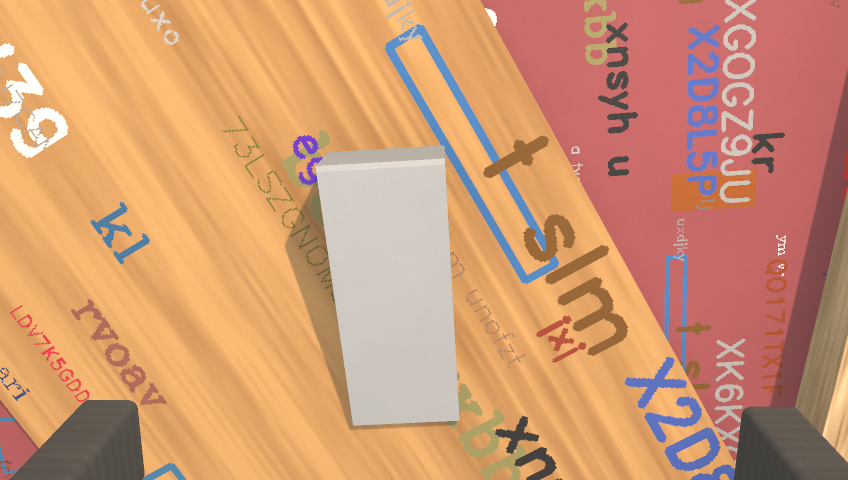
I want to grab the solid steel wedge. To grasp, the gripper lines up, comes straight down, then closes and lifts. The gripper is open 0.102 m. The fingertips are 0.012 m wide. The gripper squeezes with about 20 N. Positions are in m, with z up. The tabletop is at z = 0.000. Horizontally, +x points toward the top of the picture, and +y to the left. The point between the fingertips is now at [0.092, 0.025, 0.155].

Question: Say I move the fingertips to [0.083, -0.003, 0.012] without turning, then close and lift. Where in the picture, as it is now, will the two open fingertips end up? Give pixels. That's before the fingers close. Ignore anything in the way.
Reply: [373, 257] and [663, 259]

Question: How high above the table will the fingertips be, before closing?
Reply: 0.012 m

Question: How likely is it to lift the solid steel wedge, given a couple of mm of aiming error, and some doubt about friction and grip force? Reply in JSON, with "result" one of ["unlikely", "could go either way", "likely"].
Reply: {"result": "unlikely"}
